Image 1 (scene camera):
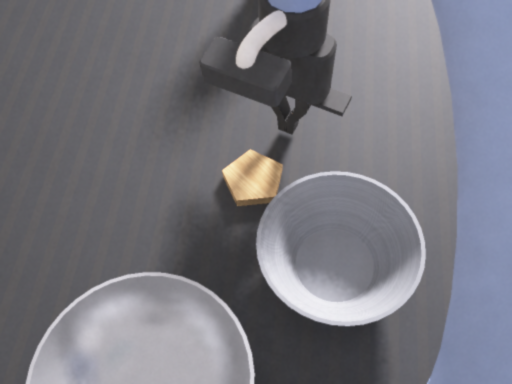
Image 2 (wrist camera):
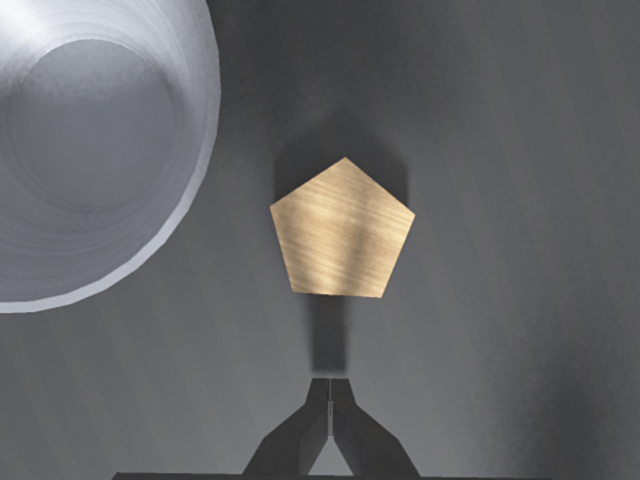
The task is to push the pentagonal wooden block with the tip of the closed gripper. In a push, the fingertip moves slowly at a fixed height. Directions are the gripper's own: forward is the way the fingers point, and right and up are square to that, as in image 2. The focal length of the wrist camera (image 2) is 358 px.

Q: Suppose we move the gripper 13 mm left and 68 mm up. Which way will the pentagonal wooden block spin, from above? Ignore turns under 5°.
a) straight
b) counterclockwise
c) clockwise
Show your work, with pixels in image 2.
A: The push goes from [330, 394] to [301, 247].
In image 2, it goes mostly up.
The center of mass is at [340, 233].
The push's line passes left of the center of mass.
Pushing up, left of the center of mass, turns it clockwise.
Answer: c
